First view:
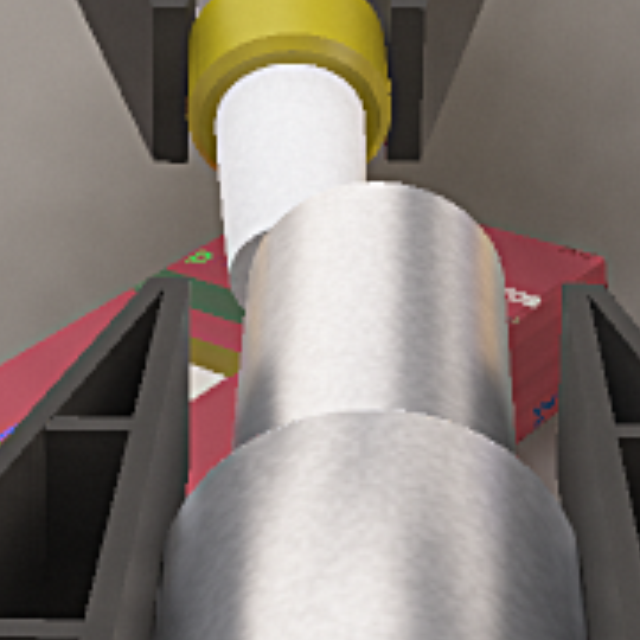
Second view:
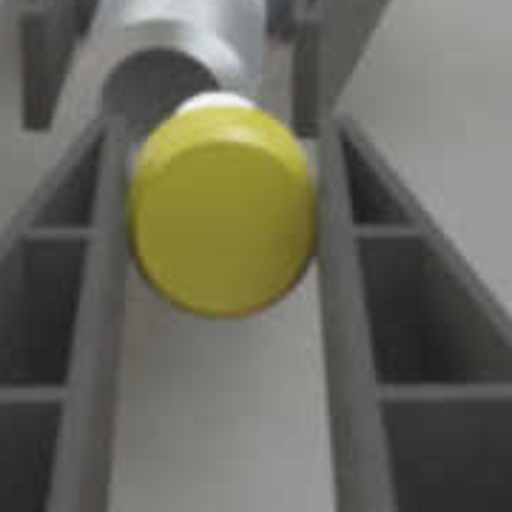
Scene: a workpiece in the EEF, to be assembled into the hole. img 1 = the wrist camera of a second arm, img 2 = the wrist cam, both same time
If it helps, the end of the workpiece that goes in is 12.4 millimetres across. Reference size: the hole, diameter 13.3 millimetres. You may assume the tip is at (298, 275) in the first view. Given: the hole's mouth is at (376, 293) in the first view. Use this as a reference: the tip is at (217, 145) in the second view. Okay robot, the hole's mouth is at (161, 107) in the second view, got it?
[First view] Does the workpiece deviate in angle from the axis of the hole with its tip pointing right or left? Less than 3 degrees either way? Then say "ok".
Right
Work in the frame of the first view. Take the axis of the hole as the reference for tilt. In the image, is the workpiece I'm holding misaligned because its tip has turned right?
Yes
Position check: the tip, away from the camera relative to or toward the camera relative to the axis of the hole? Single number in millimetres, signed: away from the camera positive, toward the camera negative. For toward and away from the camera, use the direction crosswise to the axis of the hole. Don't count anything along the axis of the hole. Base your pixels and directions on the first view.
2
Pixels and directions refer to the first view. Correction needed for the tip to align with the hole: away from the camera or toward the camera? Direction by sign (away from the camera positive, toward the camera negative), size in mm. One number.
-2
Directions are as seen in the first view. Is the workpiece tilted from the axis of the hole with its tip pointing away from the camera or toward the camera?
Away
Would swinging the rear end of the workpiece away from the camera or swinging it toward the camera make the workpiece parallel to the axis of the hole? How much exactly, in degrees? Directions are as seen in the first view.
Away, 9 degrees
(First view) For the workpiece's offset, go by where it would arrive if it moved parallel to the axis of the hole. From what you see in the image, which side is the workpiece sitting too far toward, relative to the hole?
The left
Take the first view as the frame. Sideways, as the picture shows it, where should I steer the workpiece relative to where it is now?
Further right
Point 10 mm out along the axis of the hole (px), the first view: (377, 223)
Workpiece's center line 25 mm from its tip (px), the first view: (287, 77)
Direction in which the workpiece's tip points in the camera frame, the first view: [0.08, 0.52, -0.85]
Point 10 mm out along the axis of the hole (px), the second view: (153, 145)
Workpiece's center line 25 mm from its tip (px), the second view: (222, 211)
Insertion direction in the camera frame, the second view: [0.03, -0.21, 0.98]
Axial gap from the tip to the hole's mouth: 5 mm
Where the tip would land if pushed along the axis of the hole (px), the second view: (220, 126)
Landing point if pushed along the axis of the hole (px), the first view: (295, 313)
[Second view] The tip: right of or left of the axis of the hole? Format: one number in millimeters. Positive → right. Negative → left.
6
